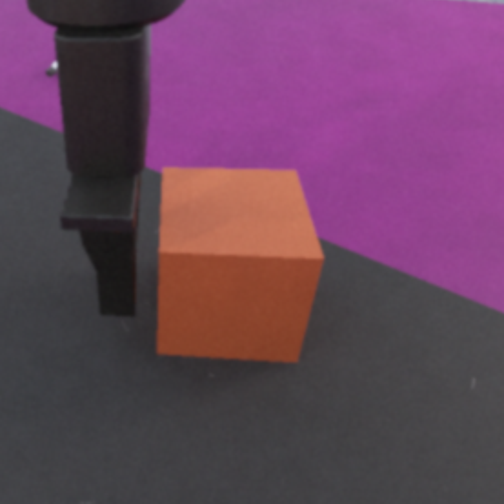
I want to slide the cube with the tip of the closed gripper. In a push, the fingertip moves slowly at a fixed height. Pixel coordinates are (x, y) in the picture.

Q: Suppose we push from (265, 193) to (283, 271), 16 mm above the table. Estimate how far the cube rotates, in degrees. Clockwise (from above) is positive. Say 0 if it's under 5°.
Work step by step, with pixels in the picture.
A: In the picture, it goes mostly down.
The center of mass is at (227, 261). Projected to the push's height, it's at (224, 284).
The push's line passes right of the center of mass.
Pushing down, right of the center of mass, turns it clockwise.
Answer: 36
